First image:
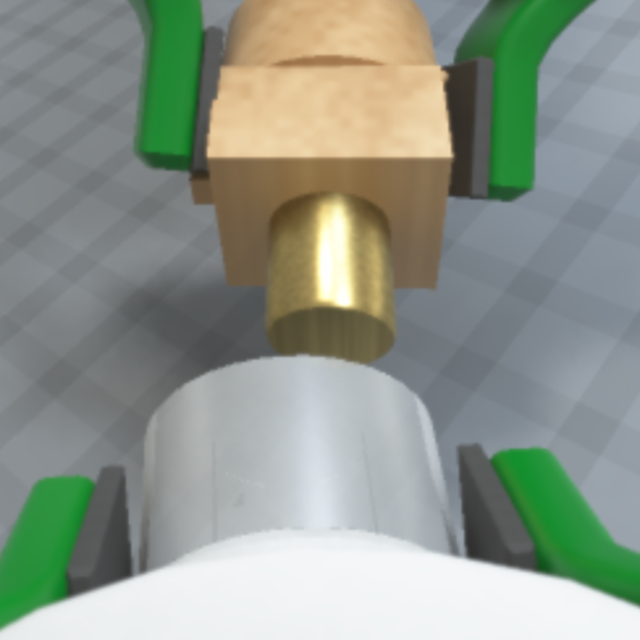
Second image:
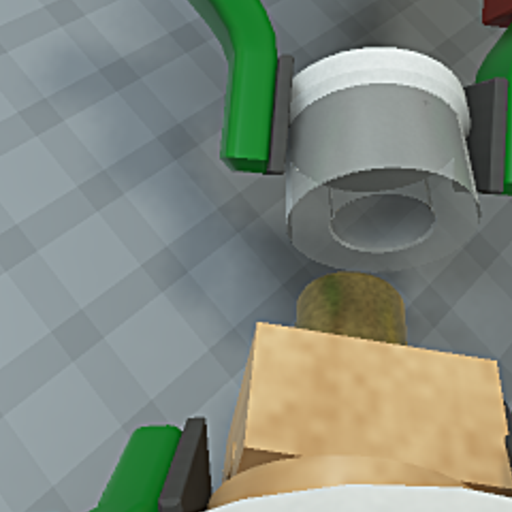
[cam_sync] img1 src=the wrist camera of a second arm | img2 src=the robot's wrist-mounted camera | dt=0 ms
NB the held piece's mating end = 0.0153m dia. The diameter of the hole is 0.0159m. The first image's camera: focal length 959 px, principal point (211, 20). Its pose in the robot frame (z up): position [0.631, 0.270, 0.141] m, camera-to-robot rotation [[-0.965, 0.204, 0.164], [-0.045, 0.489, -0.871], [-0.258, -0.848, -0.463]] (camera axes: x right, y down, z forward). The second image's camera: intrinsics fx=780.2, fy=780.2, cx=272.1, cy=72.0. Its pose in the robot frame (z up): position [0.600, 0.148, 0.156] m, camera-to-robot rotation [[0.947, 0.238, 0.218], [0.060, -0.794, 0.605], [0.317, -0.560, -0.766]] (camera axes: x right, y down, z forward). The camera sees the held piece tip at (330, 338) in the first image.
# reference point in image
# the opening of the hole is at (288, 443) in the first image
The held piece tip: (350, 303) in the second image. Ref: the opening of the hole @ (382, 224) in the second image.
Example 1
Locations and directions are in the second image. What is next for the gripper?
Tilt the held piece's tail end 3° right and 10° farther from the camera, pivoting on its tip. Move the held piece 5.8 mm right and 0.8 mm farther from the camera. Then slide it straight in.
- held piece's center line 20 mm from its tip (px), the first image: (328, 196)
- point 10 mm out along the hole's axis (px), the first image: (281, 360)
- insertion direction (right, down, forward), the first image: [0.01, 0.58, -0.82]
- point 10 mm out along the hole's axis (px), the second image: (389, 283)
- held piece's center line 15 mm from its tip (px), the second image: (350, 402)
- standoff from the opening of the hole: 13.1 mm
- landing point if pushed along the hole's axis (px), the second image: (344, 224)
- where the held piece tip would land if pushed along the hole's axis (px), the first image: (344, 445)
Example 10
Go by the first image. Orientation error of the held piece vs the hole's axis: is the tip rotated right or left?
left
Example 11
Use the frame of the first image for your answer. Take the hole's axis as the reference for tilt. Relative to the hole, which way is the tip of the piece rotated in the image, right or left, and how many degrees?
Left, 6 degrees
